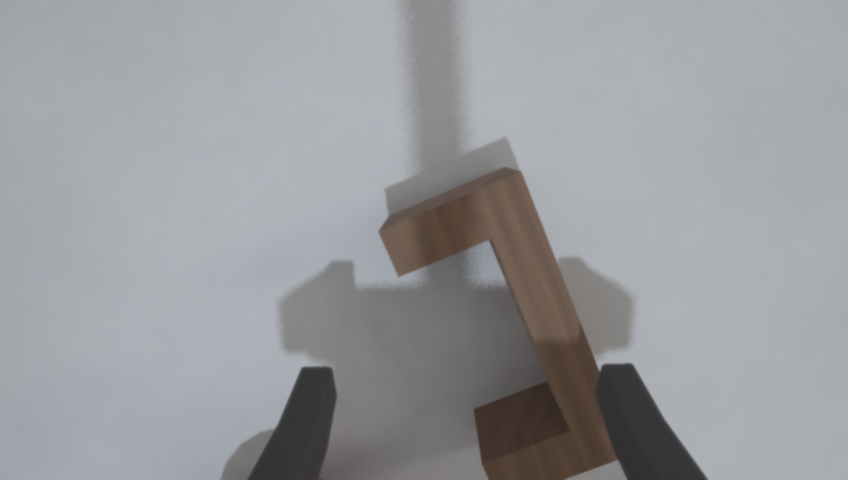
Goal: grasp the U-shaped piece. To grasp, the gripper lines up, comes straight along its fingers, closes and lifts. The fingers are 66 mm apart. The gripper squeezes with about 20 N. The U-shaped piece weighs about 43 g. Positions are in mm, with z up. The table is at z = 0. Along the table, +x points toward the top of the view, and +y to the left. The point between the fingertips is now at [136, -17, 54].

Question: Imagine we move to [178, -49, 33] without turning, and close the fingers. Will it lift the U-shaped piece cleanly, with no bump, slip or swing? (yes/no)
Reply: no

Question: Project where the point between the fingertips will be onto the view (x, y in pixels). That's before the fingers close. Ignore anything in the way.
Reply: [580, 207]

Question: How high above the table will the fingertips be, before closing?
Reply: 33 mm

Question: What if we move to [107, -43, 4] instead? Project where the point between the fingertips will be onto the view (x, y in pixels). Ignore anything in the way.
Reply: [530, 397]

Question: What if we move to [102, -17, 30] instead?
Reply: [460, 451]

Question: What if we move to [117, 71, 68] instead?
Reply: [94, 479]

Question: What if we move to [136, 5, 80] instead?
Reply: [368, 437]

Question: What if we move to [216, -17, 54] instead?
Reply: [470, 49]
